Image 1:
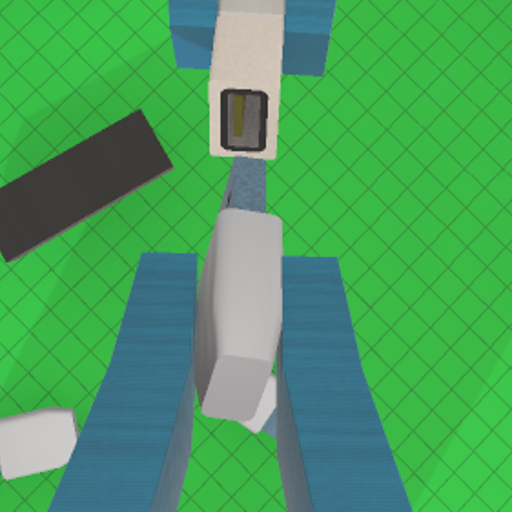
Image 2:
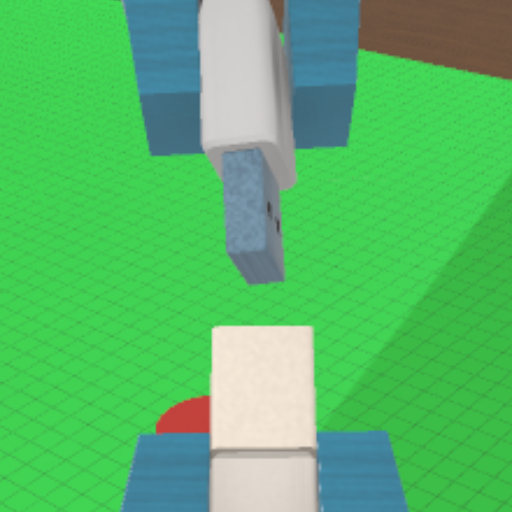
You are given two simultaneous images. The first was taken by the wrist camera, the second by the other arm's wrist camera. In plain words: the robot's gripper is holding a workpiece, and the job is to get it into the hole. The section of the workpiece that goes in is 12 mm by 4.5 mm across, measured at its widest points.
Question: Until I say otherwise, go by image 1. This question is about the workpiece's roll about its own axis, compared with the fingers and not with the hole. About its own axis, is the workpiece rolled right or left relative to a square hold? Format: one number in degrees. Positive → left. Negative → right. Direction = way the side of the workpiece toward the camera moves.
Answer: -11
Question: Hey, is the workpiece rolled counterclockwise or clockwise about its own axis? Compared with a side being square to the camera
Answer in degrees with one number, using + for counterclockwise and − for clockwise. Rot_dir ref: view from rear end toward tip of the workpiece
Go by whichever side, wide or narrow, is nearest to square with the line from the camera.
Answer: -11
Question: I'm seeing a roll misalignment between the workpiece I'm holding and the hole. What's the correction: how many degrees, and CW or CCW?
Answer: 11° CCW
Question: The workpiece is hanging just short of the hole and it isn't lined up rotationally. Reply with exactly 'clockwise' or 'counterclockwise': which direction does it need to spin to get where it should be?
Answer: counterclockwise
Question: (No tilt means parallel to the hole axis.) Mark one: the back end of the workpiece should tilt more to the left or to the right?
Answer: left
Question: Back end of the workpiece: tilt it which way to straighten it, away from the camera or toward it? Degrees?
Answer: Away from the camera, 10°
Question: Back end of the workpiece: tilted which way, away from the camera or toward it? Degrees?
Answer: Toward the camera, 10°
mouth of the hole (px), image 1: [243, 121]
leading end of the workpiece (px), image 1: [241, 186]
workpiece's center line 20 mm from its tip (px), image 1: [238, 297]
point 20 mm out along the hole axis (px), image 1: [233, 234]
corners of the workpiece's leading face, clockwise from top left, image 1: [234, 153], [266, 159], [248, 218], [218, 213]
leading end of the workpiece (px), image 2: [256, 268]
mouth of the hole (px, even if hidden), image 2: [262, 362]
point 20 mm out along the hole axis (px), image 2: [261, 202]
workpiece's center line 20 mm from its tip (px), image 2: [247, 106]
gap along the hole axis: 11.7 mm
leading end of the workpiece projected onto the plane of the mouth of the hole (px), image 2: [257, 364]
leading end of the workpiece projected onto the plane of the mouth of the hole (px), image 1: [247, 123]
